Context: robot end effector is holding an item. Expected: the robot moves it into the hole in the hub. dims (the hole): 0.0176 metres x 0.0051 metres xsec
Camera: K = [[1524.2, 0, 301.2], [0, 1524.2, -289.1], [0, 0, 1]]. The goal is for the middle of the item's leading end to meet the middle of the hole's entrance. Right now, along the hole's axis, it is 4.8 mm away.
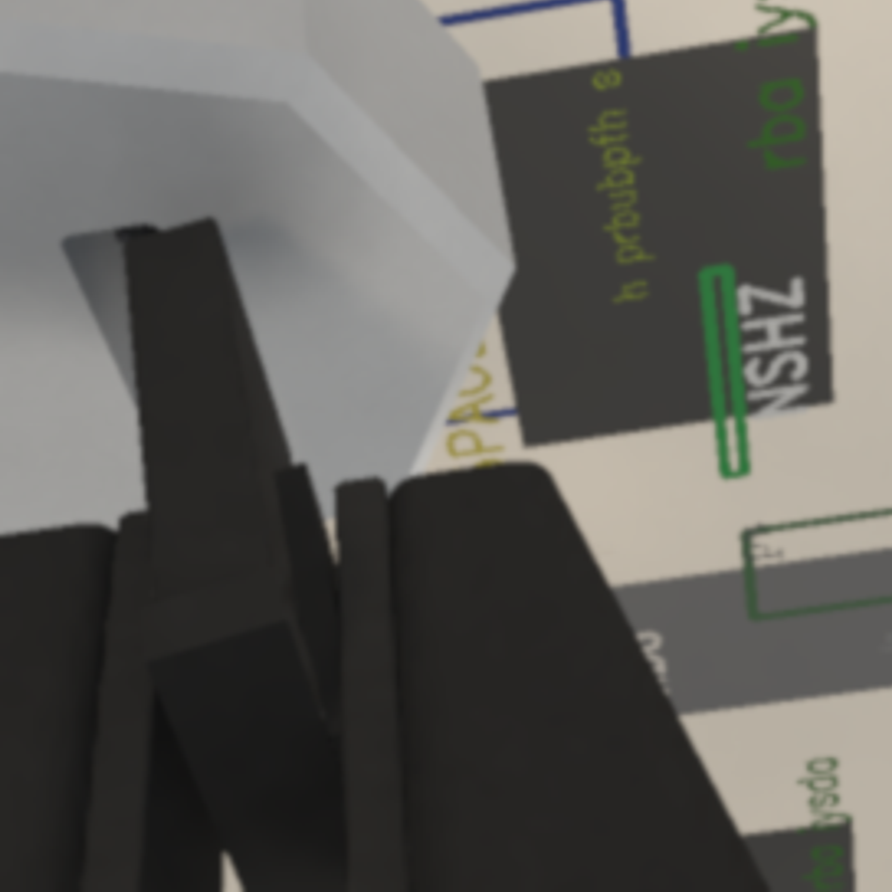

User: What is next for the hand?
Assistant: Swing the item's tail end 7° left and 10° away from the camera, pivoting on its leading end. Shift the item 3.1 mm left and 5.7 mm away from the camera. Then guide it straight in.
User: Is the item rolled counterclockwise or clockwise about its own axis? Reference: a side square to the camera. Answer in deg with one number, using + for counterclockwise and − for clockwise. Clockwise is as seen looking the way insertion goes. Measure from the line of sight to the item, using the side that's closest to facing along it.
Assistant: 8
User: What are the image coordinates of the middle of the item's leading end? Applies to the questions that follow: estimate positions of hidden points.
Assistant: (210, 349)
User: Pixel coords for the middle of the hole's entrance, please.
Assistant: (150, 331)
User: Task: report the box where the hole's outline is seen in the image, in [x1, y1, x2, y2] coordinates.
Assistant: [57, 221, 233, 427]
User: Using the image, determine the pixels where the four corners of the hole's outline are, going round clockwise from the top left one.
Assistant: (57, 237), (156, 221), (233, 414), (144, 427)
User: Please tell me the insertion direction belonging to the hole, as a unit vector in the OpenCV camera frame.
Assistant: [-0.04, -0.56, 0.82]
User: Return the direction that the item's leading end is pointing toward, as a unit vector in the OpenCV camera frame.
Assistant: [-0.17, -0.42, 0.89]
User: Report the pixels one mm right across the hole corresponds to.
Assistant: 18.8
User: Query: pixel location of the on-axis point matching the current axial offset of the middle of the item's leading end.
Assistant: (146, 416)
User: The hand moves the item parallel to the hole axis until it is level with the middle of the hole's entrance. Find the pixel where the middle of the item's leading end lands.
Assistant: (211, 264)
